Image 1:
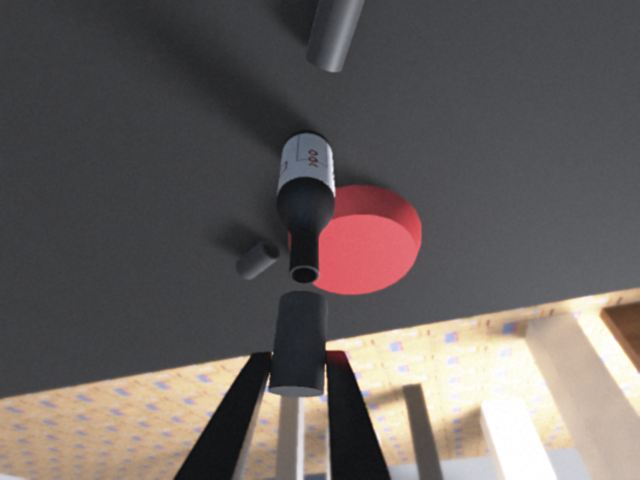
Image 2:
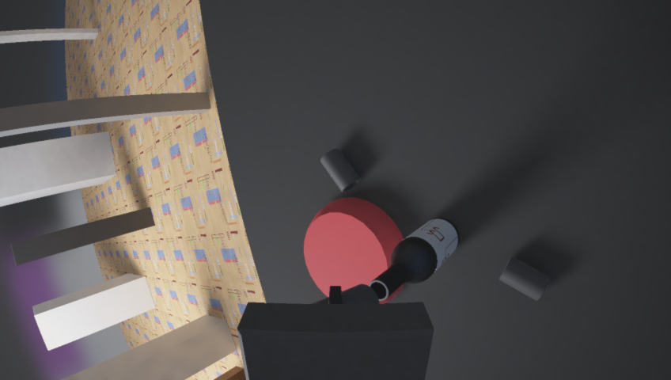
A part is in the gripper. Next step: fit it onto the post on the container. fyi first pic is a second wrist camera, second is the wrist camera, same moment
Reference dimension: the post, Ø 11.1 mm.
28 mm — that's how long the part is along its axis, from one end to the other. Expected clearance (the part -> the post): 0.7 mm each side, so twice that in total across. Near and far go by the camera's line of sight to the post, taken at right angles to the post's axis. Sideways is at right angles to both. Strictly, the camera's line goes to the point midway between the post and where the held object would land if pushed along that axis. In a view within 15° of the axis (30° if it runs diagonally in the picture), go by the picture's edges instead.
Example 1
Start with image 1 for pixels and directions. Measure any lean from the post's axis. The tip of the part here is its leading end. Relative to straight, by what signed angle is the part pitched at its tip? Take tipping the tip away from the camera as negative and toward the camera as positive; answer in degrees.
+10°
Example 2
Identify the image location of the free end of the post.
x=304, y=275
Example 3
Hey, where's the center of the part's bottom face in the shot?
x=303, y=301
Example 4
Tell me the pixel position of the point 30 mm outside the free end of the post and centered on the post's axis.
x=302, y=354
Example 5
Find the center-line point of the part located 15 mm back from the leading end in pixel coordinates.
x=299, y=345
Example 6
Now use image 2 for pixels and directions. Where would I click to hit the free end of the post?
x=378, y=290
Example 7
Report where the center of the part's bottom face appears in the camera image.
x=366, y=300
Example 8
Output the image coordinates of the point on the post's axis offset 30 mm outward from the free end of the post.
x=341, y=320
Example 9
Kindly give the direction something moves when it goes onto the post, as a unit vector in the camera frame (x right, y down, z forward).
[0.59, -0.19, 0.78]
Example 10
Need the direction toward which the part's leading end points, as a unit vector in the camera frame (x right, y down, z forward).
[0.72, -0.10, 0.68]
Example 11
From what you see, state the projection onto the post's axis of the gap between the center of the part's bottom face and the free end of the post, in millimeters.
11
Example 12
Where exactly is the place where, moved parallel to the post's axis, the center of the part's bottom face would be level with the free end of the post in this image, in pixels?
x=378, y=290
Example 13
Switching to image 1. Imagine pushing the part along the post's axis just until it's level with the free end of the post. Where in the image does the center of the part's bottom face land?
x=304, y=275
